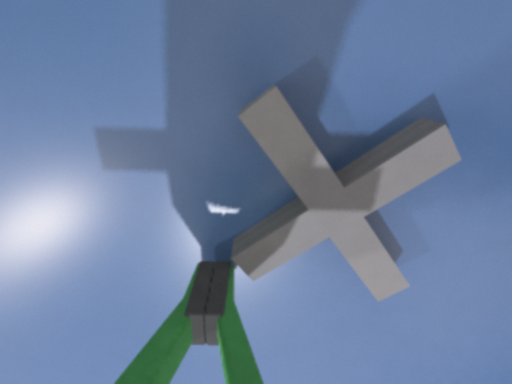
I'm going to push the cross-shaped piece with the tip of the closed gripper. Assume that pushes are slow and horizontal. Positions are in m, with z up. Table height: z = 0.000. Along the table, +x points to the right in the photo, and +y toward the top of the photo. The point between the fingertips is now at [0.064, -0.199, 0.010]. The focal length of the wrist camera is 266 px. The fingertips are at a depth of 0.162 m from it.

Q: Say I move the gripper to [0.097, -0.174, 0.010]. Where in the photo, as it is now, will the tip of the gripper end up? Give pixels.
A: [272, 239]

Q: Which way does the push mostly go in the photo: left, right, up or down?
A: right

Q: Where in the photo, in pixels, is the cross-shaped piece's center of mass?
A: [331, 204]

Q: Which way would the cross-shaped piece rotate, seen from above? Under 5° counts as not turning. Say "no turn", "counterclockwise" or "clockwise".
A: no turn

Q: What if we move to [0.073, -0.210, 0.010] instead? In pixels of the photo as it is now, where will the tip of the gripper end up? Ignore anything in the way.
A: [232, 288]
